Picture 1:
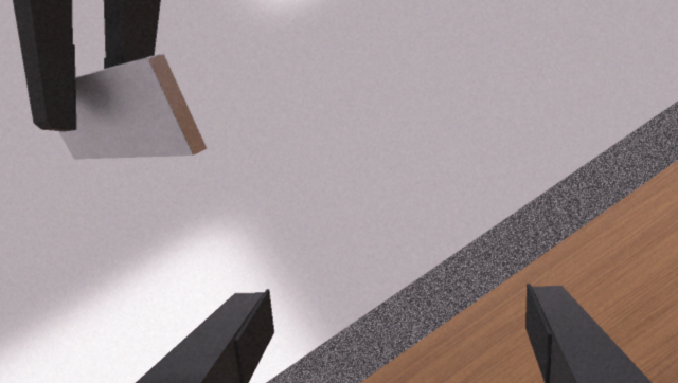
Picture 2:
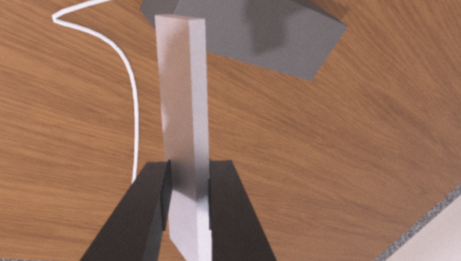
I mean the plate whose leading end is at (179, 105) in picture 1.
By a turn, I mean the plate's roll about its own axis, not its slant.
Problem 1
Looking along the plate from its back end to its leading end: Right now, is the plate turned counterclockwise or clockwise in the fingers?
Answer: Clockwise

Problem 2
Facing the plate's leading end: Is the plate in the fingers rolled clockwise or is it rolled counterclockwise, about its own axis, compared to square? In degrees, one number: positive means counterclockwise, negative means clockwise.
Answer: 27
